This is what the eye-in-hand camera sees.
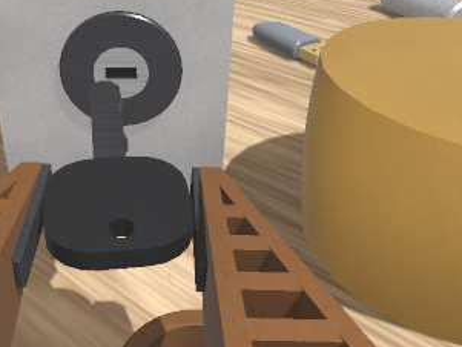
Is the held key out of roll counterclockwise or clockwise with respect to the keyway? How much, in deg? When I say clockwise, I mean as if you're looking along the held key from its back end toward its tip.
1 degree clockwise

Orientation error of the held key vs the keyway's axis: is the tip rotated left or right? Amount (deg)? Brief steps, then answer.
Tip at (105, 85)
50 mm back along its center line: (122, 246)
If it were straight, that would be at (79, 242)
The difference has a component of 43.3 px right
At about 7.23 px/mm, that's 43.3 / 7.23 = 6.0 mm
Its back end leans asin(6.0 / 50) = 7° that way, so its tip points left
Answer: 7 degrees left

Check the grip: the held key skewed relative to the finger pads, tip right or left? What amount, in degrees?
8 degrees left

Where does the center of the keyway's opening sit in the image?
(121, 73)

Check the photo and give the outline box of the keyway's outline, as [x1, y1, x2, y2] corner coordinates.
[104, 67, 137, 79]

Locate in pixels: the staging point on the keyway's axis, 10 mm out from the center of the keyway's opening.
(119, 92)

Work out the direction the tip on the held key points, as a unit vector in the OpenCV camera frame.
[-0.15, -0.53, 0.84]

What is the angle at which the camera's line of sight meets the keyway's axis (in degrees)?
24

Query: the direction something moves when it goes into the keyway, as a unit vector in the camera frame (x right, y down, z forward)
[-0.03, -0.51, 0.86]

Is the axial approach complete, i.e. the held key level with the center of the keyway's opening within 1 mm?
No

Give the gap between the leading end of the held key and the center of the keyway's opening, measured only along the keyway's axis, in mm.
7.9
